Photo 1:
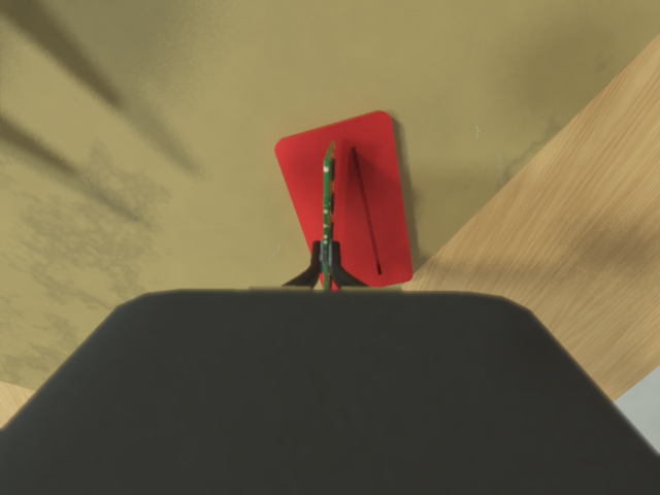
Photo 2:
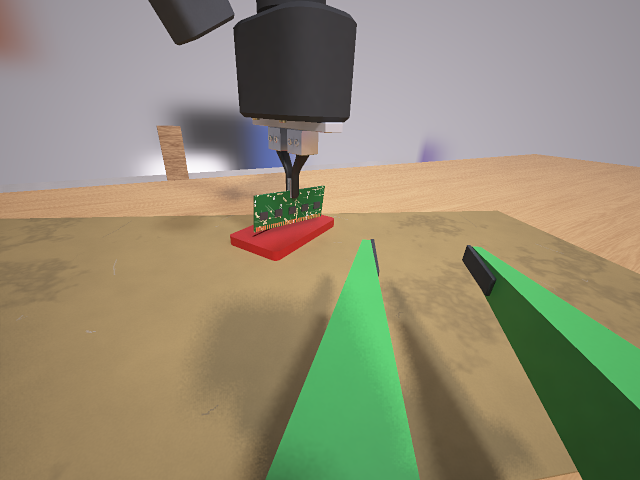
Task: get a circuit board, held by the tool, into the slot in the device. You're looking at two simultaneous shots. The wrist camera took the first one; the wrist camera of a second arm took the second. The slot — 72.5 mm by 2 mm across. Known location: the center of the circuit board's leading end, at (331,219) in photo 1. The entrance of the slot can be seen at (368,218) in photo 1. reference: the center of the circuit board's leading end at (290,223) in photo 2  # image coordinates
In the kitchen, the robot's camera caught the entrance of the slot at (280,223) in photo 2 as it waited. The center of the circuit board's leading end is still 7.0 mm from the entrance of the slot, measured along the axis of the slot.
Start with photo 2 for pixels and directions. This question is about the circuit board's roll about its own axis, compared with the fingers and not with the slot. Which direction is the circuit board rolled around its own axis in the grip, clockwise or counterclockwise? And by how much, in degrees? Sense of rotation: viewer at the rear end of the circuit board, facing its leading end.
0 deg
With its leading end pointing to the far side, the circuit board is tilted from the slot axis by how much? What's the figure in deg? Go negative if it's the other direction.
3
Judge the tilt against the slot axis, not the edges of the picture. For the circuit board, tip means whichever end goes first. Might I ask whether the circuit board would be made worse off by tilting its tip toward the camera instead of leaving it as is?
No
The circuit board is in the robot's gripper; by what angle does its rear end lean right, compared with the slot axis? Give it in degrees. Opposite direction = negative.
4
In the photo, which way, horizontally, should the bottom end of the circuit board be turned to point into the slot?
Right
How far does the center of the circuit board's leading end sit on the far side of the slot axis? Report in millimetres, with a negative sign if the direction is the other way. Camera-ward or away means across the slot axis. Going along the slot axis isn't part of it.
-16.9
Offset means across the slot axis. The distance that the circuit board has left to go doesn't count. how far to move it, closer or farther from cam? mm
farther, 16.9 mm
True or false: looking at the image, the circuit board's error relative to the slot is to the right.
True
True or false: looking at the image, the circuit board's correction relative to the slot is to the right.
False
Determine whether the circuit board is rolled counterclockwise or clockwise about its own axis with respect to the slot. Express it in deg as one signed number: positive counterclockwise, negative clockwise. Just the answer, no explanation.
-16
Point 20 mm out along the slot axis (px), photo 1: (373,237)
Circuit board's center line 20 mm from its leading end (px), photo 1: (327,240)
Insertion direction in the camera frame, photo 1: [-0.01, -0.51, 0.86]
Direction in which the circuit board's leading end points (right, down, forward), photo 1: [0.09, -0.53, 0.84]
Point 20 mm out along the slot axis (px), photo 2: (280,203)
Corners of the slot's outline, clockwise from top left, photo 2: (252,235), (301,213), (302,213), (254,236)
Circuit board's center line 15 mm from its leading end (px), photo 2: (291,207)
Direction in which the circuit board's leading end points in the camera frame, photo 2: [-0.12, 0.88, 0.46]
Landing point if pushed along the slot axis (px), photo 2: (290,230)
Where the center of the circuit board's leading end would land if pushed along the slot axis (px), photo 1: (331,213)
